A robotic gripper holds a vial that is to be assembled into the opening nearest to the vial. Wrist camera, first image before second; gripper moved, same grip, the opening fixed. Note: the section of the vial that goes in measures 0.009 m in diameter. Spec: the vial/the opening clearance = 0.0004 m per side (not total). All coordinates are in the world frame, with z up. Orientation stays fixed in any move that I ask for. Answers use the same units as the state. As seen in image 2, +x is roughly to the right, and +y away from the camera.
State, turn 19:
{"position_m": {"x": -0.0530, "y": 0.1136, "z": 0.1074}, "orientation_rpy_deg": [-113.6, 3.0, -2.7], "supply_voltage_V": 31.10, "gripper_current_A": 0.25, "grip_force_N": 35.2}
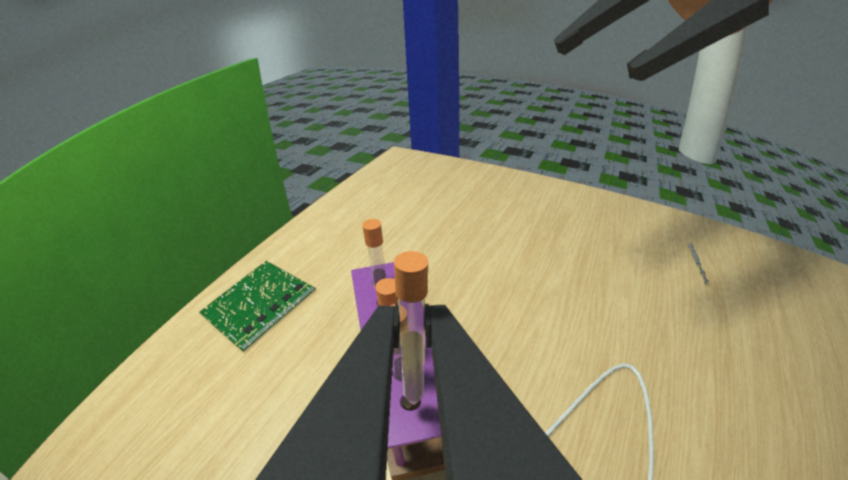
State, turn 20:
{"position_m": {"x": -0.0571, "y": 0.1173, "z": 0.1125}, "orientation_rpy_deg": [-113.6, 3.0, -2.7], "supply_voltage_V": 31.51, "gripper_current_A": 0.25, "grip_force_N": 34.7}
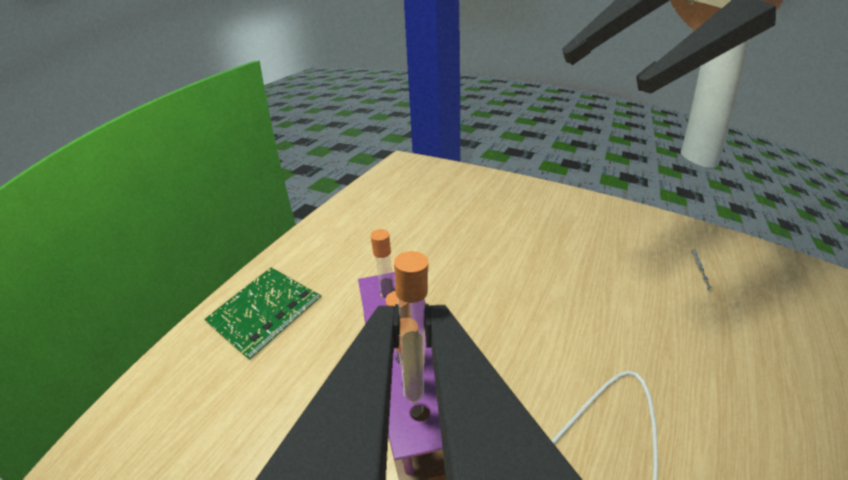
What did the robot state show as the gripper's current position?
{"x": -0.0571, "y": 0.1173, "z": 0.1125}

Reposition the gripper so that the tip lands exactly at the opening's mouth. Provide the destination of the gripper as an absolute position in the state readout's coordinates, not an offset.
{"x": -0.0547, "y": 0.1189, "z": 0.0992}

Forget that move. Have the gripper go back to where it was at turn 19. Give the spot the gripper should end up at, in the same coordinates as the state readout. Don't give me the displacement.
{"x": -0.0530, "y": 0.1136, "z": 0.1074}
